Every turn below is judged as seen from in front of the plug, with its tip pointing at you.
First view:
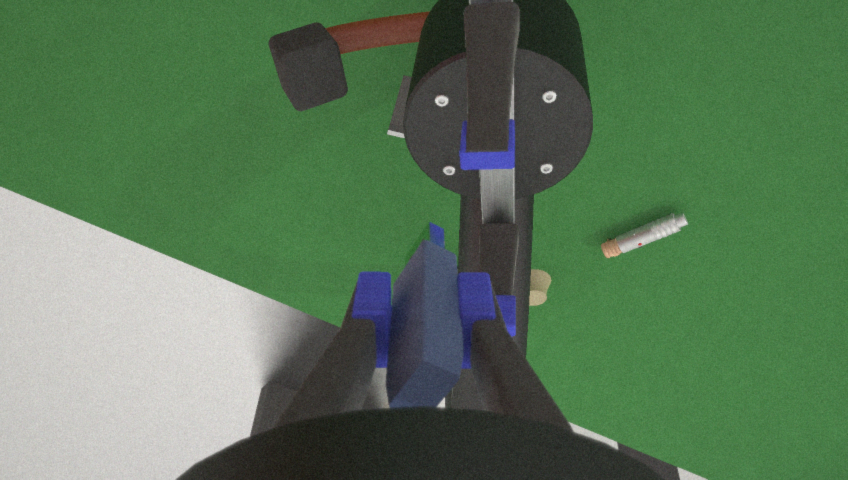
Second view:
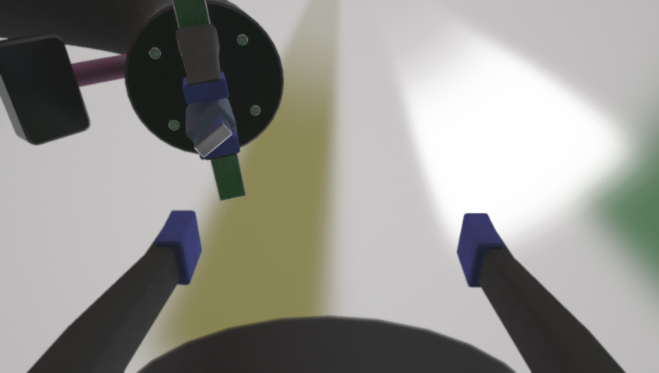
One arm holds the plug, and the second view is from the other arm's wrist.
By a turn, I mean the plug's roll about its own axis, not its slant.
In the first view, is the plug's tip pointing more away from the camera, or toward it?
Away
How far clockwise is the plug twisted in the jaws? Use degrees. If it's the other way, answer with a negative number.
-30
